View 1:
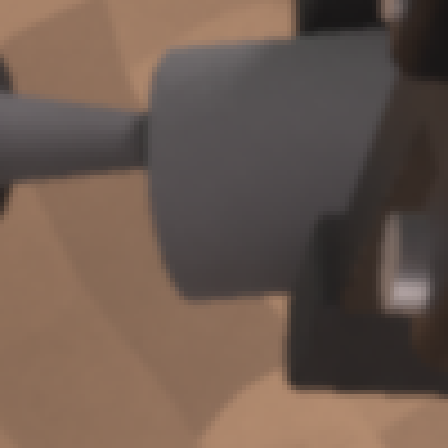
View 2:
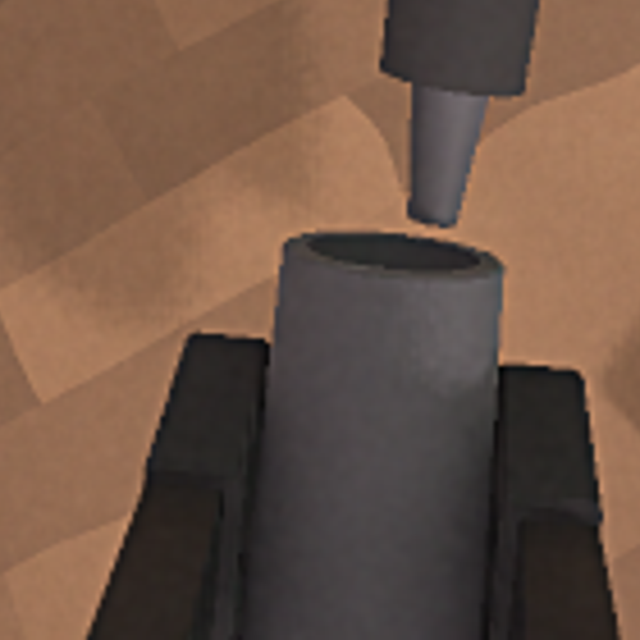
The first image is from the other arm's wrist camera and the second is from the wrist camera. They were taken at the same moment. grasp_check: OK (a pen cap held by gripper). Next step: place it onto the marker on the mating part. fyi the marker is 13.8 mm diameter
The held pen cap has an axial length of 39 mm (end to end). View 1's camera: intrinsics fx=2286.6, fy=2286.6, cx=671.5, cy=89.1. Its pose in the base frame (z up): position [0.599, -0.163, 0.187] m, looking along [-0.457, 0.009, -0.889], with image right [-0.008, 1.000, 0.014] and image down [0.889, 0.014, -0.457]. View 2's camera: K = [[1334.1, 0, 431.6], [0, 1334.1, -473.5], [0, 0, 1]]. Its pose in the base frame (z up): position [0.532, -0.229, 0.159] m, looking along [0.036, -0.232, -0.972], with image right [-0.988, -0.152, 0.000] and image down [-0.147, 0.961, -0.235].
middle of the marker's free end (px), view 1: (146, 140)
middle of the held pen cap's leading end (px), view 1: (181, 175)
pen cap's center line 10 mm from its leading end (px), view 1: (318, 163)
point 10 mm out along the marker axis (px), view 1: (285, 142)
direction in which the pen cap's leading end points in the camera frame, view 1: [-1.00, 0.09, 0.05]
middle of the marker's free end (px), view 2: (432, 219)
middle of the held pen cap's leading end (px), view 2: (393, 251)
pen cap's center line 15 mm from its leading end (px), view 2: (375, 465)
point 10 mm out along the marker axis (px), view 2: (413, 353)
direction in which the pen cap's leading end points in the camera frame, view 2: [0.09, -0.94, 0.33]
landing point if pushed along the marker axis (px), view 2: (398, 214)
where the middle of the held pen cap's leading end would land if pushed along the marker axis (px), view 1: (141, 174)

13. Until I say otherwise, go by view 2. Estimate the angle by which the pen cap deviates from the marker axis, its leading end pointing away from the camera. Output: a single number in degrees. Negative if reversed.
5

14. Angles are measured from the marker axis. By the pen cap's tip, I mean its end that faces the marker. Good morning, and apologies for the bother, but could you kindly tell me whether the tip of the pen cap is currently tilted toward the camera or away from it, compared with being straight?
Away

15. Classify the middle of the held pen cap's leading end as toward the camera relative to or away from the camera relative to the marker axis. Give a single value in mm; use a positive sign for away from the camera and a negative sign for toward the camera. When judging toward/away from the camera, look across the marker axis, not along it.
0

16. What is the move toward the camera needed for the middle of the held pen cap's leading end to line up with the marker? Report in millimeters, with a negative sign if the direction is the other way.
0
